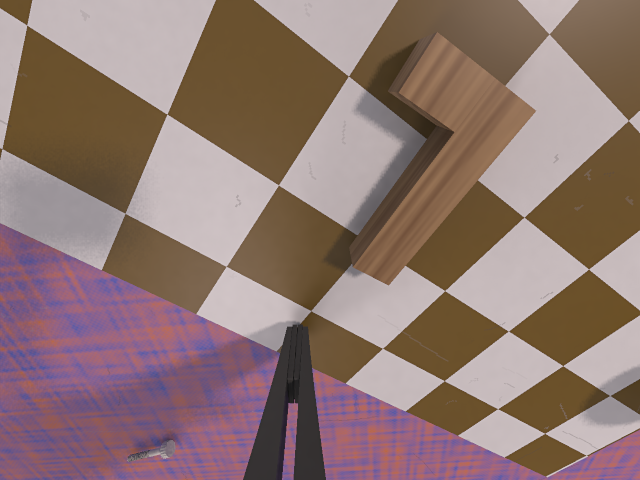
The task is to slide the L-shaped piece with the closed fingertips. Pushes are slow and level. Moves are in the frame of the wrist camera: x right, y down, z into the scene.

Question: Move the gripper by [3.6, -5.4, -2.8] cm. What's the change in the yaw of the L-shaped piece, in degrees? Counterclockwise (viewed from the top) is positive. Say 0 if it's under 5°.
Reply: 0
